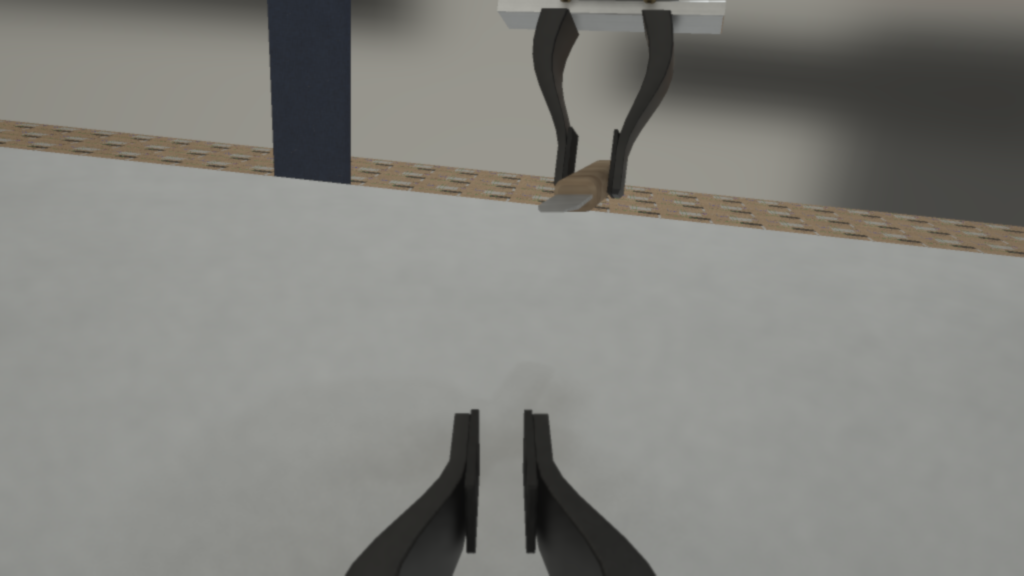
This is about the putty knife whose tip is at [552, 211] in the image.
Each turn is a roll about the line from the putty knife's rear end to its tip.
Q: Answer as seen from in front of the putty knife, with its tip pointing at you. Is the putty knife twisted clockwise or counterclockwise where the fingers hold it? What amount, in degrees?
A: Counterclockwise, 6°
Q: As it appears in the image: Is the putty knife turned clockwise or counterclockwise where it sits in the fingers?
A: Counterclockwise
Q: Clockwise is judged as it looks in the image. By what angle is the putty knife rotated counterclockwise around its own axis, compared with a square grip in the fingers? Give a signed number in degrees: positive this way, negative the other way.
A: 6
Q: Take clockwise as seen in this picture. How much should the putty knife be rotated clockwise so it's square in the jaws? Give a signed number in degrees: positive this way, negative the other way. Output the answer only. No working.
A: 6
